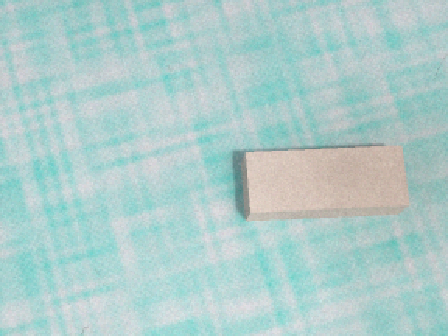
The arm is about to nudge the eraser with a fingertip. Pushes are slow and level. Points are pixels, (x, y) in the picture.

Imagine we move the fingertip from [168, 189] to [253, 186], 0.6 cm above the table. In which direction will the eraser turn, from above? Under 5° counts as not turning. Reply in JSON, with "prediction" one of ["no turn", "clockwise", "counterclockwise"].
{"prediction": "no turn"}
